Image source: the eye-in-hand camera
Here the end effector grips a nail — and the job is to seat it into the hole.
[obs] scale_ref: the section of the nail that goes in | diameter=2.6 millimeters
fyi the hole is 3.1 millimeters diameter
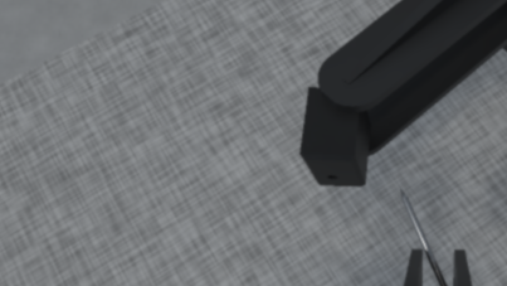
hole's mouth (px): [332, 177]
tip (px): [400, 188]
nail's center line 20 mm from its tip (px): [422, 238]
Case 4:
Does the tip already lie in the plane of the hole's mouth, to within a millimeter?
yes
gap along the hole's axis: 0.2 mm
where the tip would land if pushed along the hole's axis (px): [400, 188]
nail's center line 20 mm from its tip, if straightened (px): [397, 242]
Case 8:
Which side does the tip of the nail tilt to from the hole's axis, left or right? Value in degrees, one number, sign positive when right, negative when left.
-27
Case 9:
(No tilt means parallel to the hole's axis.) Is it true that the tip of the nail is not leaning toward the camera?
No
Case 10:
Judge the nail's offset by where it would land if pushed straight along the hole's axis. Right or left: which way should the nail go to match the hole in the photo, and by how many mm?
Left, 24.6 mm
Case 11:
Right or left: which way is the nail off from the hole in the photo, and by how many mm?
Right, 24.6 mm
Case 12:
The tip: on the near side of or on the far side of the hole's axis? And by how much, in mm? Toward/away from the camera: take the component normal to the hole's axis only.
5.1 mm to the far side
